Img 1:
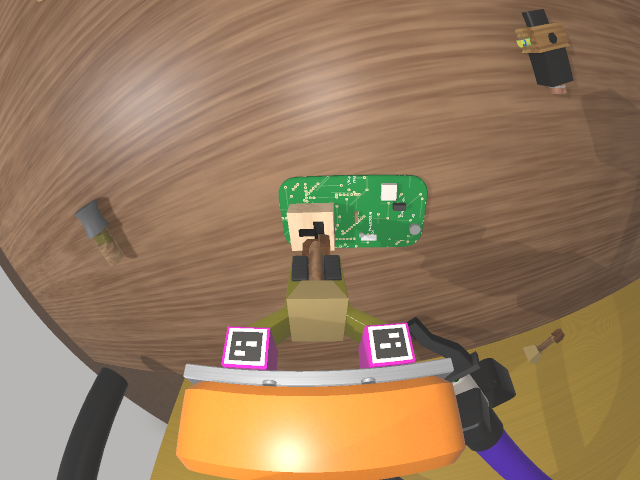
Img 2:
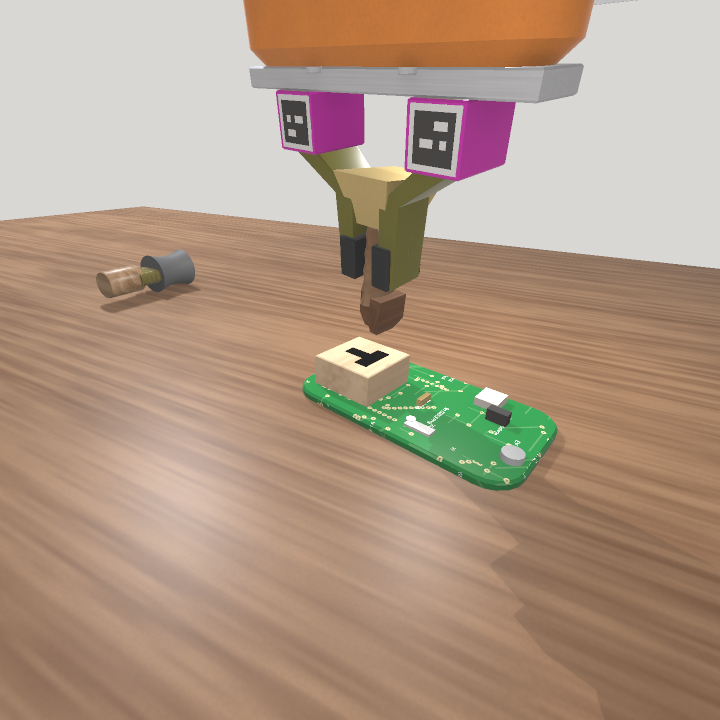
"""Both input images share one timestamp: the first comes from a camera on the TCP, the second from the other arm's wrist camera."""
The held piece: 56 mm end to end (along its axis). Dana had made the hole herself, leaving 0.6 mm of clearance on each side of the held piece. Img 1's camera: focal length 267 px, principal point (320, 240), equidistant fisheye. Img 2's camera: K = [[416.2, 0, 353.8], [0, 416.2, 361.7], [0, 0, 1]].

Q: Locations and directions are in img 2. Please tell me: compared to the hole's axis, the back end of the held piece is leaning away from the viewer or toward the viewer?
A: Toward
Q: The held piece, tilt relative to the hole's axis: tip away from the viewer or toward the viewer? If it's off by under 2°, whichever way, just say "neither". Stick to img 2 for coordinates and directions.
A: Away
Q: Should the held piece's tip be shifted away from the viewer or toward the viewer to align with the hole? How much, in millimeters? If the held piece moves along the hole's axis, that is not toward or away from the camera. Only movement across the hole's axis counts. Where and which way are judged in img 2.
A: 0.4 mm away
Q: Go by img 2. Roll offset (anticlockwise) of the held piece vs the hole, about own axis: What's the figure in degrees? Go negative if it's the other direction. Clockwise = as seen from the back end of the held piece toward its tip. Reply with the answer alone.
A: -4
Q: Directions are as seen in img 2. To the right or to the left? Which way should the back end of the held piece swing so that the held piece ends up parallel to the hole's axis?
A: Left
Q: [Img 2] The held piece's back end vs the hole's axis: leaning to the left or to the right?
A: Right
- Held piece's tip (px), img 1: (315, 240)
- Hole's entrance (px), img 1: (311, 232)
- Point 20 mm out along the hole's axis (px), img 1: (308, 252)
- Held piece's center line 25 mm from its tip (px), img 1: (316, 271)
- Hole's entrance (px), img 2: (363, 354)
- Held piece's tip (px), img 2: (375, 327)
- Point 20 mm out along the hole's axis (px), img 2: (365, 308)
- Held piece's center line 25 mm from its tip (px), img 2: (381, 265)
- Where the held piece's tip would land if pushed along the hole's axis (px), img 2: (374, 355)
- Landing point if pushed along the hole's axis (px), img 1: (317, 229)
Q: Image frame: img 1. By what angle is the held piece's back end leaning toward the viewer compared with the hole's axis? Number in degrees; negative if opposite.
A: -2
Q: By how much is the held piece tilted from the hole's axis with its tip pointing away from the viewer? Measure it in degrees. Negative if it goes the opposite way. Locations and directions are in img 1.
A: -2
